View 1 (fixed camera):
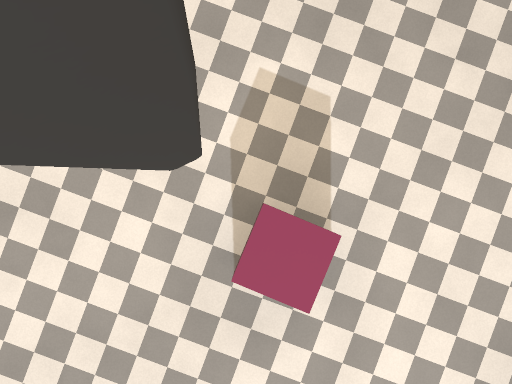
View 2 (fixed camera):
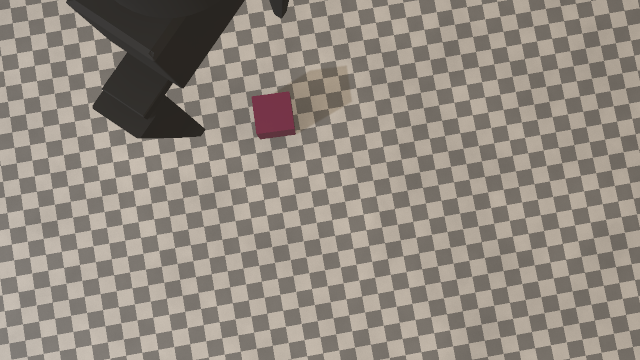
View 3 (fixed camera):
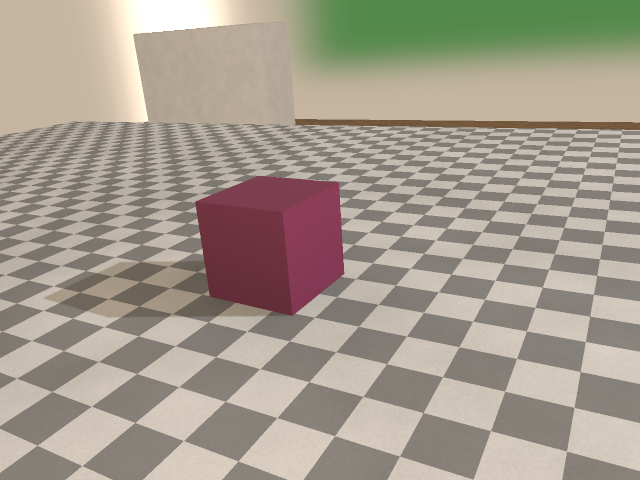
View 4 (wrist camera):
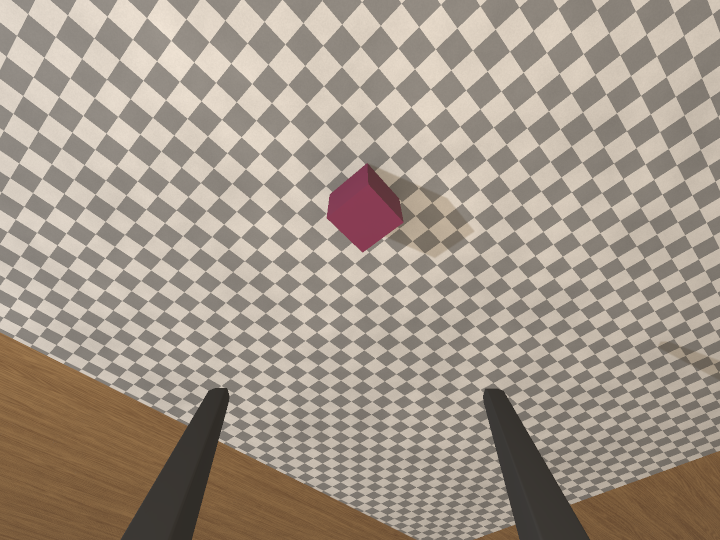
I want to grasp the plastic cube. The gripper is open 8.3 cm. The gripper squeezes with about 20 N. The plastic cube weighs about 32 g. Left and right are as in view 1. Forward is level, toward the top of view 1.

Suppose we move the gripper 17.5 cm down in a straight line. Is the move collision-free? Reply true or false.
false
